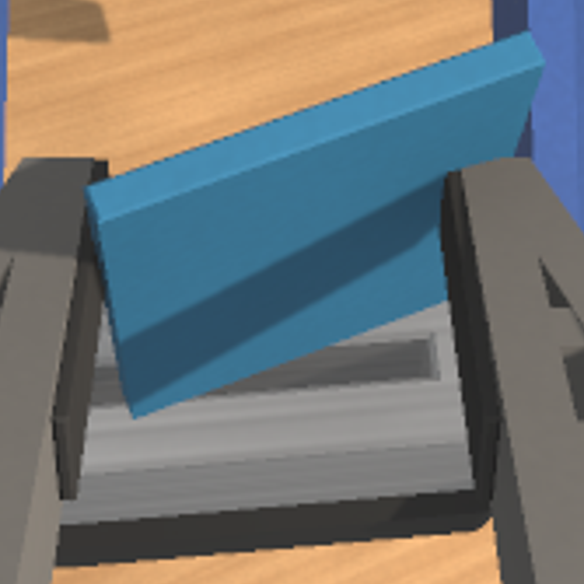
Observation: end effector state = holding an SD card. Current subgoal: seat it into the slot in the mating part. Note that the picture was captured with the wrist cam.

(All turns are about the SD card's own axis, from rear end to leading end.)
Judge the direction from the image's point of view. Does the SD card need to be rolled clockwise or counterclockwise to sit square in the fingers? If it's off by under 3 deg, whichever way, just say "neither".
Clockwise
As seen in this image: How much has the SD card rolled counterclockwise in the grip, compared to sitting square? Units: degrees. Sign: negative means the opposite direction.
+22.3
